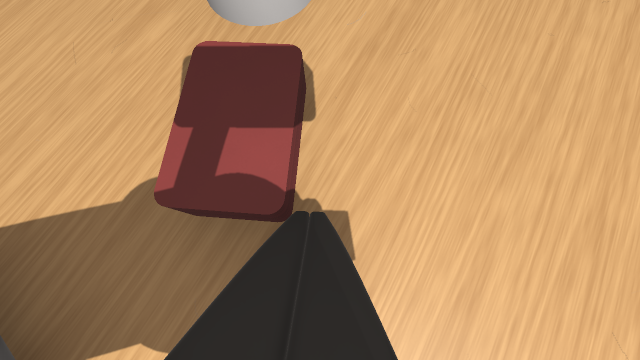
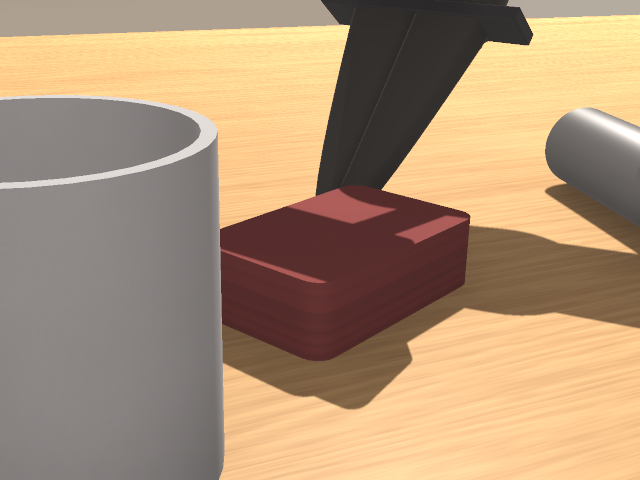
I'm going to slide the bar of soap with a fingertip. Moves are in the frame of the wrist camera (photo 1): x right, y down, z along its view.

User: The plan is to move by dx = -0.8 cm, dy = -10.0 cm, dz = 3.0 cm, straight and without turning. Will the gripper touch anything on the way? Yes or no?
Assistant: Yes

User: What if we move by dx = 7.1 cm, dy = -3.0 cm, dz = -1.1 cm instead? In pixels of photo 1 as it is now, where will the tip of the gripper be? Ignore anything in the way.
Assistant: [479, 153]
